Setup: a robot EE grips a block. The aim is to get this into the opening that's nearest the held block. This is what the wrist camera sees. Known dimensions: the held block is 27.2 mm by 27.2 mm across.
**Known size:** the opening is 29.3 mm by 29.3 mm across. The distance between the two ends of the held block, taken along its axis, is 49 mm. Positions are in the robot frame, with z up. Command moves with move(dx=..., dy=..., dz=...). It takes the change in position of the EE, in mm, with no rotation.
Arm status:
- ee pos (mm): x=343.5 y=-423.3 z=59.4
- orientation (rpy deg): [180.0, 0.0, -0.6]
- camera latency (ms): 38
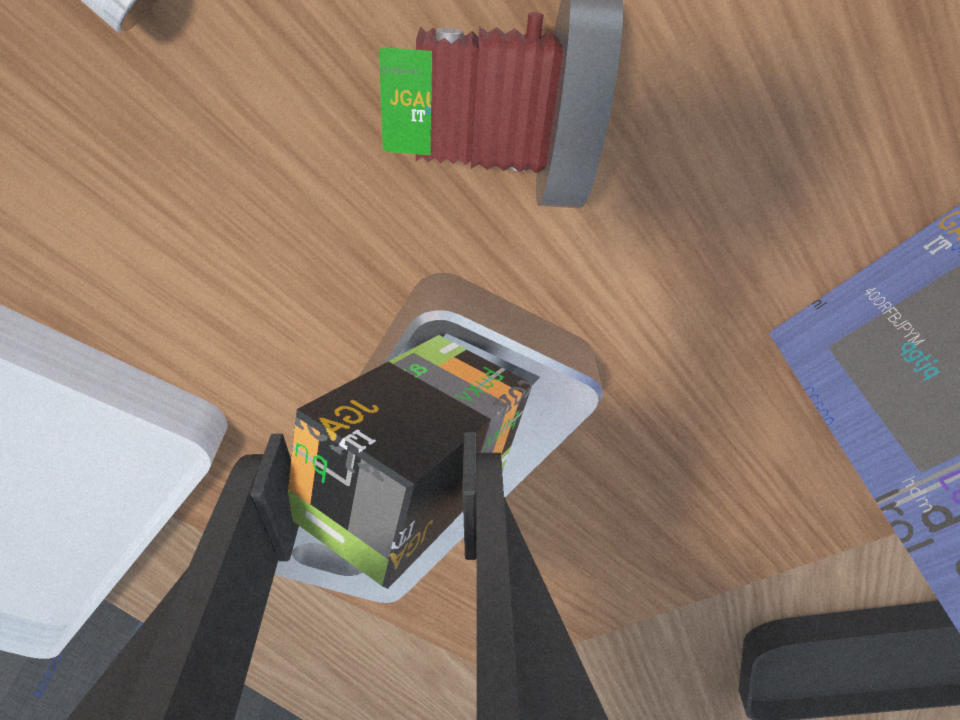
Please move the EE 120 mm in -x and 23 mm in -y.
move(dx=-120.0, dy=-23.0, dz=0.0)
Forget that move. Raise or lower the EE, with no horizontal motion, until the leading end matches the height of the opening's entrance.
move(dx=0.0, dy=0.0, dz=-11.6)
